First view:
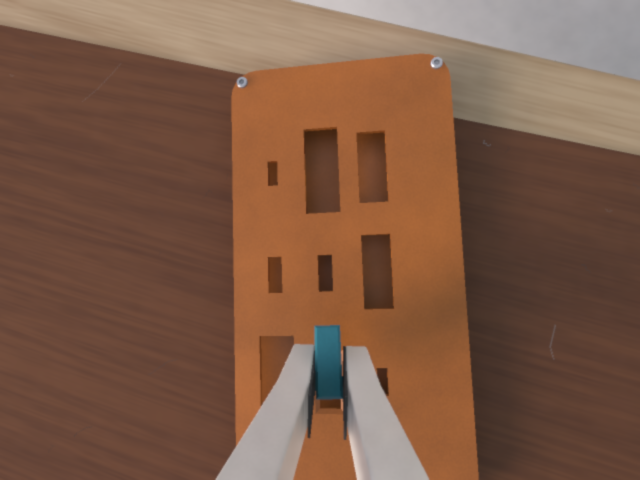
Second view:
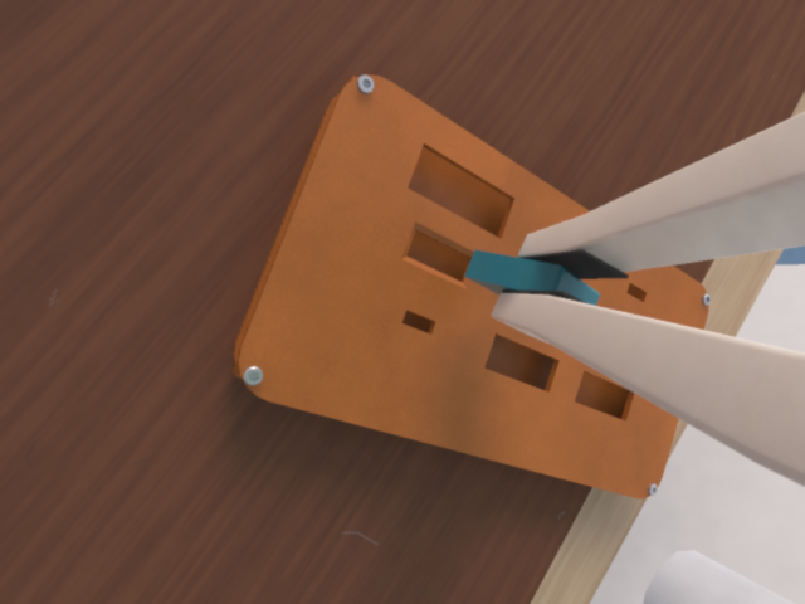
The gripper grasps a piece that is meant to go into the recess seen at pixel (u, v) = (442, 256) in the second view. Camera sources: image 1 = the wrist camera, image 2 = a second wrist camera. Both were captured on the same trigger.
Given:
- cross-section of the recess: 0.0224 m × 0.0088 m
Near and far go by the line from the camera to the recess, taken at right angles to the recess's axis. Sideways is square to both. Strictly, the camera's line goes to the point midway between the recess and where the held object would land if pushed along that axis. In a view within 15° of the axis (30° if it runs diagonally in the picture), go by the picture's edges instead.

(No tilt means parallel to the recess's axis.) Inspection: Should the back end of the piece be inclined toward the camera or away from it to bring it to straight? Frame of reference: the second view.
The back end should be inclined 12° toward the camera.
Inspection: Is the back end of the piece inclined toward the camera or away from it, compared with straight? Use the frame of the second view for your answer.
The back end is inclined 12° away from the camera.
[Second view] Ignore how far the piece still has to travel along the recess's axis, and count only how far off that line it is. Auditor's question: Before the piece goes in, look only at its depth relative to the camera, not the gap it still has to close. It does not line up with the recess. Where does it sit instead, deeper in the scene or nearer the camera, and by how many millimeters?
Deeper in the scene, 8.7 mm
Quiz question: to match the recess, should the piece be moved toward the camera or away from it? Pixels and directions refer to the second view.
Toward it
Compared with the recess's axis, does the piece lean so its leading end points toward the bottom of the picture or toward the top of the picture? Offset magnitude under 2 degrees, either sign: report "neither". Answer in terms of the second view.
Up
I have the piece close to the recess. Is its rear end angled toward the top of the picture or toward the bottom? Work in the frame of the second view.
Bottom
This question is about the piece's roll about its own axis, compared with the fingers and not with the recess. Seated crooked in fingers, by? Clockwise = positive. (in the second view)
-4°
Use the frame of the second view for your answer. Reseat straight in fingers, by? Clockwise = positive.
+4°
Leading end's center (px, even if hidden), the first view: [330, 364]
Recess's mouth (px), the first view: [329, 381]
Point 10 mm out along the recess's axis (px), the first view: [326, 389]
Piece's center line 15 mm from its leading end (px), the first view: [329, 362]
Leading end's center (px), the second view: [489, 275]
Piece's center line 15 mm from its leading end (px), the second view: [530, 284]
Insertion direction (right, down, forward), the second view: [-0.44, -0.06, 0.90]
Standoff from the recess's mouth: 13.0 mm
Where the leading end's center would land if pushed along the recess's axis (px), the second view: [465, 275]
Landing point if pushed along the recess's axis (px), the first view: [333, 356]
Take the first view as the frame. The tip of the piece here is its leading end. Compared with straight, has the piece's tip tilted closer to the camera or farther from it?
Farther from the camera.
